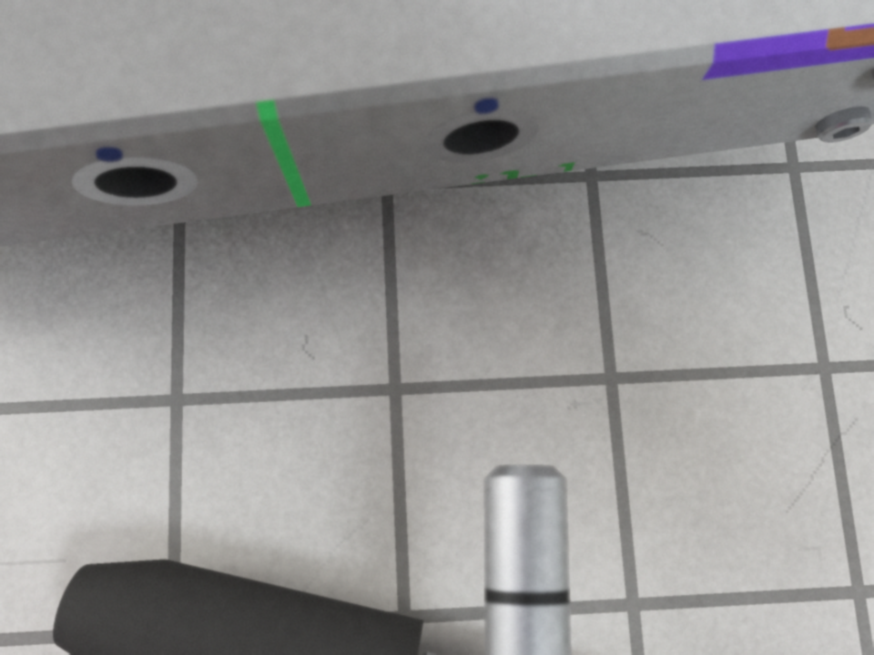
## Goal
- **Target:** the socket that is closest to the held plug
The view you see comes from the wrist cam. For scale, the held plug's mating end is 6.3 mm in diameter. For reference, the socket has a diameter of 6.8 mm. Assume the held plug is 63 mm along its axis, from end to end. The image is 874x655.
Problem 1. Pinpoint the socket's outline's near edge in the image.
x=478, y=120
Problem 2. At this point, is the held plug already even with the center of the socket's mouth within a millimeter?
No
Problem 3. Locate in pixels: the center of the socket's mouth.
x=481, y=137
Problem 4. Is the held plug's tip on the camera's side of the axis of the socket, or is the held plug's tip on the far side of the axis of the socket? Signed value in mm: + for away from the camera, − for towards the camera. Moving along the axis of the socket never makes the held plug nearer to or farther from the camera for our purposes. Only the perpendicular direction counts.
-3.0
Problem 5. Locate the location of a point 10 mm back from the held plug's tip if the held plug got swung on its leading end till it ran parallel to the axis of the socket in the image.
x=547, y=600
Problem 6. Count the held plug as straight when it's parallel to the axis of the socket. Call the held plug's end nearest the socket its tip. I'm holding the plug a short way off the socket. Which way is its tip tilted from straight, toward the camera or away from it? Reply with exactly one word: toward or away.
away
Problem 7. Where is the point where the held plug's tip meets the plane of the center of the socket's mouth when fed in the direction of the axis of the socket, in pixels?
x=467, y=124
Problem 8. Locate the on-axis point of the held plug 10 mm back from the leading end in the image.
x=526, y=601
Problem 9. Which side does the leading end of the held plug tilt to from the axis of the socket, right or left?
Right
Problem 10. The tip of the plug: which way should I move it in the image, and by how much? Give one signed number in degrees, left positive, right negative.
8.6°
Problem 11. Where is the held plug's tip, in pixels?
x=524, y=466
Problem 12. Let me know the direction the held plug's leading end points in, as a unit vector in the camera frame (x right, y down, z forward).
[0.01, -0.98, 0.22]
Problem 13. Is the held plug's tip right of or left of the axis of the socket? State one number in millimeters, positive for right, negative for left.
-0.9
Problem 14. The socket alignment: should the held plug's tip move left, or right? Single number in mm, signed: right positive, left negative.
+0.9
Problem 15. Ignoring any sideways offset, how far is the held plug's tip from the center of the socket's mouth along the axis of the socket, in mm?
28.9 mm
